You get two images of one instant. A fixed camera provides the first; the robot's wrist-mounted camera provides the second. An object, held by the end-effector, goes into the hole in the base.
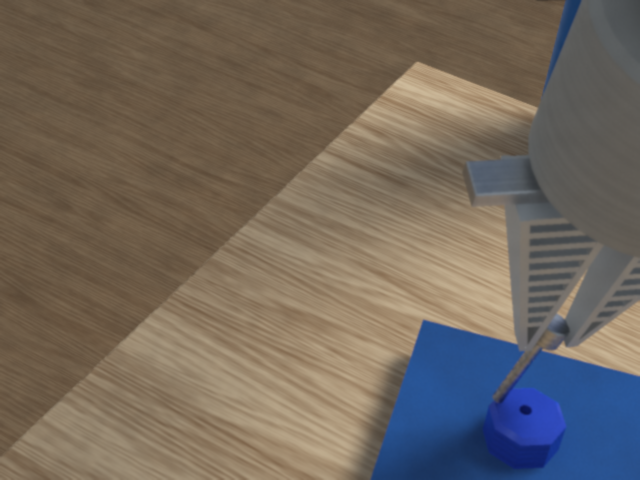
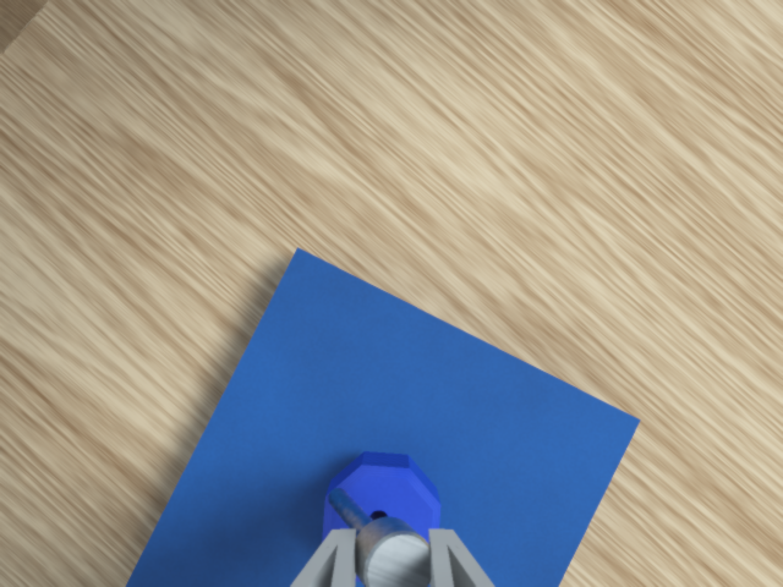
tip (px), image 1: (497, 398)
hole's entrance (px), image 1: (525, 409)
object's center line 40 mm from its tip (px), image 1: (553, 324)
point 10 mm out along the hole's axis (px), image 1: (530, 391)
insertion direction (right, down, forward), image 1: [-0.07, 0.74, 0.66]
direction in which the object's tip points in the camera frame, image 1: [-0.40, 0.72, 0.57]
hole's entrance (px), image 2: (378, 521)
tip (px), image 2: (337, 497)
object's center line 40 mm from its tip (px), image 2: (398, 567)
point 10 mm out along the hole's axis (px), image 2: (377, 537)
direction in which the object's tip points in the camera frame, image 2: [-0.33, 0.02, 0.94]
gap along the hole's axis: 0.9 mm
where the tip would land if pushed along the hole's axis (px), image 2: (338, 496)
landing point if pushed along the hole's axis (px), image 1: (497, 400)

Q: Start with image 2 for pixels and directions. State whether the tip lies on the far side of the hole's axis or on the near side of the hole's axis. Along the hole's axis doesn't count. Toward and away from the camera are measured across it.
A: near side

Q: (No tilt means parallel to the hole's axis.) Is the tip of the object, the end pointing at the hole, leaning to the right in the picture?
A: No

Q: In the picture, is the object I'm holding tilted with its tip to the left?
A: Yes

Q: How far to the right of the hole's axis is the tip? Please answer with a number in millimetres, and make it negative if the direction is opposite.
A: -10.0

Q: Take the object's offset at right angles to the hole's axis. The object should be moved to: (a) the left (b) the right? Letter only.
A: b

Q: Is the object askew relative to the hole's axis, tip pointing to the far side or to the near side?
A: far side

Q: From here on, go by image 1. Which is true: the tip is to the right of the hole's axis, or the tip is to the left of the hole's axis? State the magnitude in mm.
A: left, 10.8 mm

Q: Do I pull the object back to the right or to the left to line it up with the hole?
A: right
